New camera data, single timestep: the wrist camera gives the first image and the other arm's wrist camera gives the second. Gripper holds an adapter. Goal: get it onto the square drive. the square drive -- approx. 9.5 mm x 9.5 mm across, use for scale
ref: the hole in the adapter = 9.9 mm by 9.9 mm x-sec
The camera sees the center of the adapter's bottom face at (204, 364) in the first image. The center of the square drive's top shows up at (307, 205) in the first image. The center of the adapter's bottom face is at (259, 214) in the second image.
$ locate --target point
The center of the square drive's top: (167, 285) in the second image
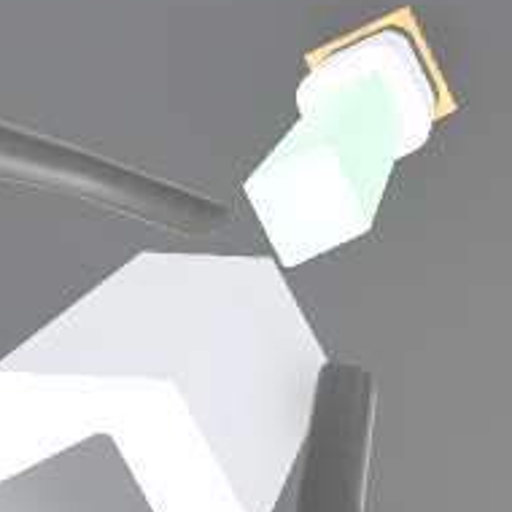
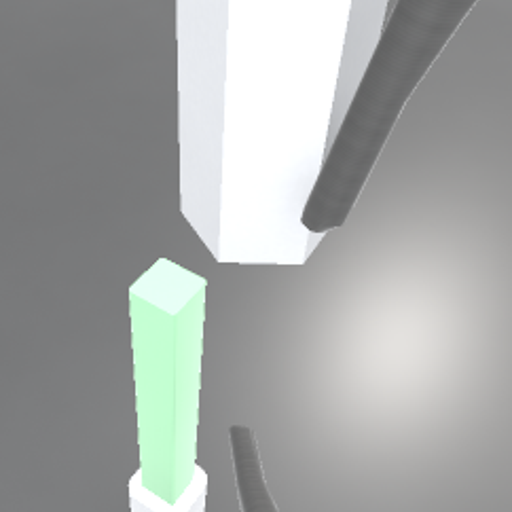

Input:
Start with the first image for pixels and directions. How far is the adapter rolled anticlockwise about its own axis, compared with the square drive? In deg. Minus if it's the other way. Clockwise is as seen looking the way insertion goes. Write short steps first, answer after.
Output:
Across its leading end, its midline runs from (146, 258) to (262, 469)
Matched to the square drive, that would run from (150, 256) to (258, 471)
So it's rolled about 2° anticlockwise
Answer: 2
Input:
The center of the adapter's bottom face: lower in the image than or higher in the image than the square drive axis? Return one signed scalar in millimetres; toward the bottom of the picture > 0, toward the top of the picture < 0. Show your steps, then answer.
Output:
Leading end at (204, 364), square drive at (307, 205)
Gap along the axis ≈ 16.5 mm
Pushed straight on, it lands at (233, 317)
Its miss has a component of 111.6 px toward the bottom of the picture
Scale that way ≈ 10.0 px/mm
Offset = 111.6 / 10.0 = 11.2 mm
Answer: 11.2
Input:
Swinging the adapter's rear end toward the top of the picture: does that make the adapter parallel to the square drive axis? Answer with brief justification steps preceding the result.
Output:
Leading end at (204, 364)
30 mm back along its center line: (124, 469)
If it were straight, that would be at (130, 486)
The difference has a component of 16.6 px toward the top of the picture
At about 13.7 px/mm, that's 16.6 / 13.7 = 1.2 mm
Its rear end leans asin(1.2 / 30) = 2° that way, so its leading end points toward the bottom of the picture
Answer: No
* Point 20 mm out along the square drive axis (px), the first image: (281, 249)
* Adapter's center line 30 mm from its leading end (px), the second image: (279, 15)
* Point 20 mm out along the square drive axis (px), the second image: (167, 190)
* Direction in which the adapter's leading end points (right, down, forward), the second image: [0.03, 0.60, 0.80]
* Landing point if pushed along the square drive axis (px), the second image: (249, 290)
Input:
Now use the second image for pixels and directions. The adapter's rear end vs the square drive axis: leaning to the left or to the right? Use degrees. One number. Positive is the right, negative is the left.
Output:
-1
